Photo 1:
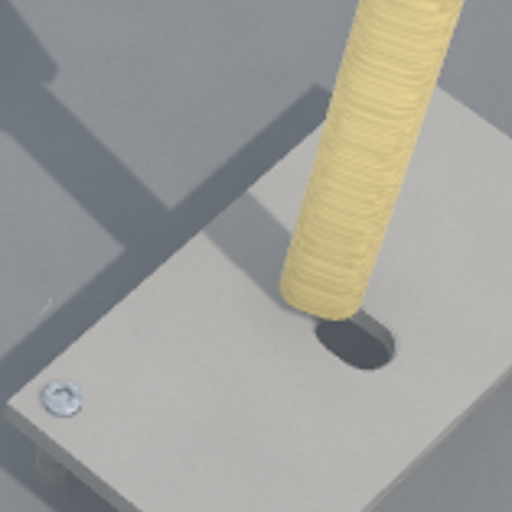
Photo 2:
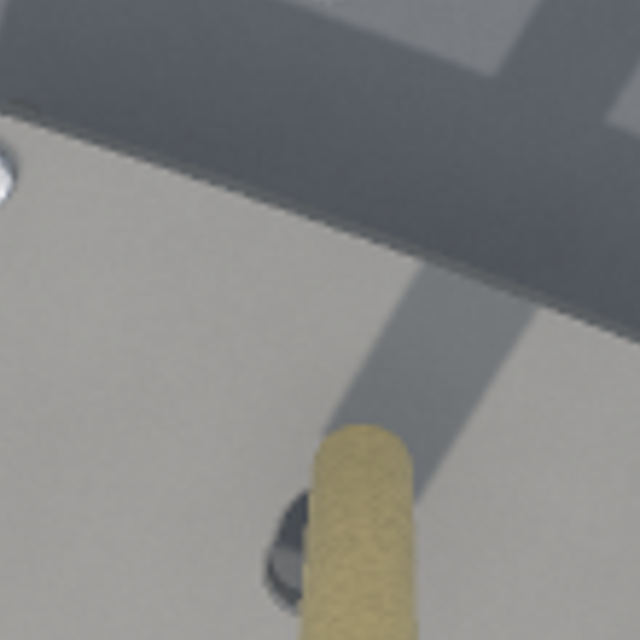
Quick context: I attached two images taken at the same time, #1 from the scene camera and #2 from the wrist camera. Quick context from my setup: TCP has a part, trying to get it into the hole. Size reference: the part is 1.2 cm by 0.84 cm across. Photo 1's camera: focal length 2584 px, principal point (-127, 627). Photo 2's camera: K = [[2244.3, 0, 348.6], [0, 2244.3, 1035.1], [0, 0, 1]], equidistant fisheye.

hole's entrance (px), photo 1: (355, 334)
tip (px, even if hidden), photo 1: (320, 292)
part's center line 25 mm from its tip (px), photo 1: (353, 185)
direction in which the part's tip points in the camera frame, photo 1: [-0.02, 0.46, 0.89]
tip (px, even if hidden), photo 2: (362, 489)
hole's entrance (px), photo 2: (324, 551)
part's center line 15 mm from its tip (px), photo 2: (360, 560)
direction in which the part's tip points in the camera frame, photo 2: [0.01, -0.59, 0.81]
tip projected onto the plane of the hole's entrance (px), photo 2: (362, 480)
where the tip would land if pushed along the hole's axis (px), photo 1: (317, 301)

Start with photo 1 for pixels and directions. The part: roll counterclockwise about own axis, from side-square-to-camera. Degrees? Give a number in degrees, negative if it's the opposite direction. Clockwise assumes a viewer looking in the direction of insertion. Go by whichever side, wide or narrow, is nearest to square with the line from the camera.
-5

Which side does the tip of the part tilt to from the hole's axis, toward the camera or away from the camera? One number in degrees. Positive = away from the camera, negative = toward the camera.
0

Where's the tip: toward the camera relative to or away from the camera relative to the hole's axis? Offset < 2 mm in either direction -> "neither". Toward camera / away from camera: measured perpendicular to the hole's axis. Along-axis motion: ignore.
away

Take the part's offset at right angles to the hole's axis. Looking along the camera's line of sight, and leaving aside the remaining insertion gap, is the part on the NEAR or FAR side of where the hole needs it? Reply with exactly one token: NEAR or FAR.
FAR

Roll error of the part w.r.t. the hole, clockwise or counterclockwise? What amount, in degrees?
21° counterclockwise

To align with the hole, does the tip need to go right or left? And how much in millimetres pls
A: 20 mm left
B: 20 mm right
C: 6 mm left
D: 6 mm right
D
